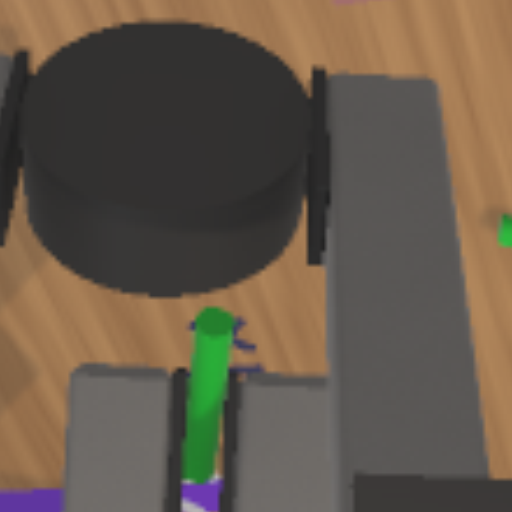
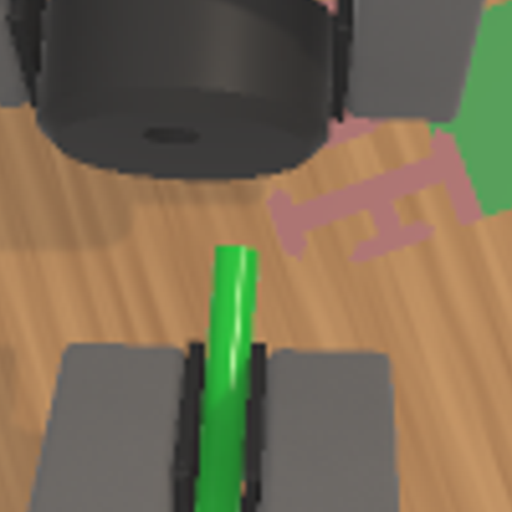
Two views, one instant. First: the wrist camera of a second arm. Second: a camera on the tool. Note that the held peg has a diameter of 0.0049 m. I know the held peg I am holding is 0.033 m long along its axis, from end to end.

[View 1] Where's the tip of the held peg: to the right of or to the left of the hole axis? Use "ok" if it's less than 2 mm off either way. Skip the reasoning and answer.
right
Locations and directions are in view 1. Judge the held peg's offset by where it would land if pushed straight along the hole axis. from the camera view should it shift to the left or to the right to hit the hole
to the left
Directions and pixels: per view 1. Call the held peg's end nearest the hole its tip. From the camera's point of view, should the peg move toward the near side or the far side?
Toward the far side.
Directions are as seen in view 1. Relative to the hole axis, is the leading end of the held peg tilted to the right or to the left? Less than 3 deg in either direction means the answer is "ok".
ok
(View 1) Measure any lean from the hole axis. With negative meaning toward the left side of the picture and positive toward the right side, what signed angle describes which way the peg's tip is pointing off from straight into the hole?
+2°
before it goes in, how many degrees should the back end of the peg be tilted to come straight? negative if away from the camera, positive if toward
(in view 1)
+2°
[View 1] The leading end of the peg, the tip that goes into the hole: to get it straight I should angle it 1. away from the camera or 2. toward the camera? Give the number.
1
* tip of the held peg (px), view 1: [214, 321]
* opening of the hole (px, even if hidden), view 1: [153, 237]
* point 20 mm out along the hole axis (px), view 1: [150, 346]
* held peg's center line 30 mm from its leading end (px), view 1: [199, 458]
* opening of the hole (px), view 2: [171, 135]
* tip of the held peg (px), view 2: [237, 249]
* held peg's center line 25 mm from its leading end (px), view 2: [219, 476]
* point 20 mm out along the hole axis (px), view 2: [161, 310]
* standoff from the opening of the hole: 13.1 mm
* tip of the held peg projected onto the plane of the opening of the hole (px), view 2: [242, 135]
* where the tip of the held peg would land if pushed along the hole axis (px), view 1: [219, 248]
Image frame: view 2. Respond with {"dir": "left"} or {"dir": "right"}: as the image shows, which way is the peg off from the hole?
{"dir": "right"}
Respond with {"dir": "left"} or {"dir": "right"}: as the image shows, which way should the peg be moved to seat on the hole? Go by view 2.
{"dir": "left"}
